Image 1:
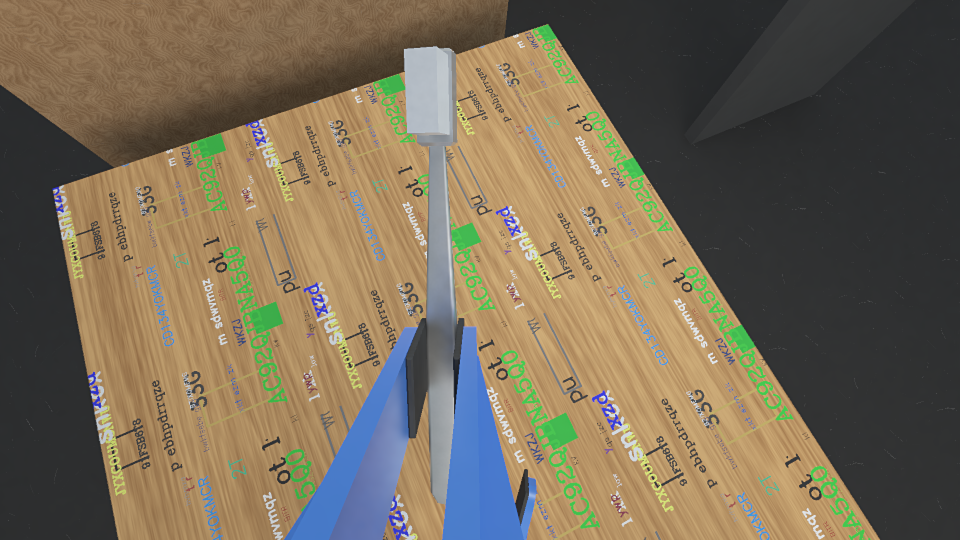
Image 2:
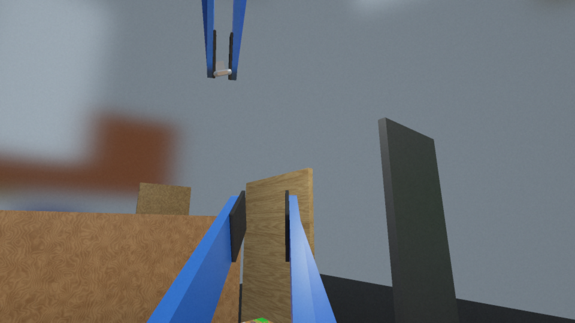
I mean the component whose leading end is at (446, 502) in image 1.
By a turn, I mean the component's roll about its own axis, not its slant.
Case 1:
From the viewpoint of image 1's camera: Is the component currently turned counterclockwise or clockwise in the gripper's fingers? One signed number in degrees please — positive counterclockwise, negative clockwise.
-15
